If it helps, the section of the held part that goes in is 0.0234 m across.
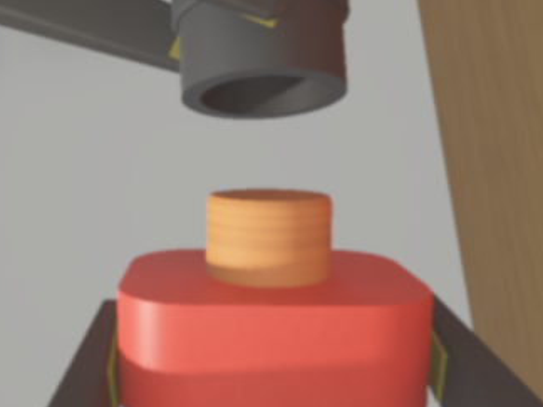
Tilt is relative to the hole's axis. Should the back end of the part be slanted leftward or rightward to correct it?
It should be slanted rightward.
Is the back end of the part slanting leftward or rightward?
It slants leftward.
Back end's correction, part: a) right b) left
a
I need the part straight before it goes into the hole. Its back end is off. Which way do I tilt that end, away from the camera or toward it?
Toward the camera.
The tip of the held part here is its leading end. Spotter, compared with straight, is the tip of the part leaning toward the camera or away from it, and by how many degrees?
Toward the camera, 15°
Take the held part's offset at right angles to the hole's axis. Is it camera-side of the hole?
Yes.
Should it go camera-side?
No.
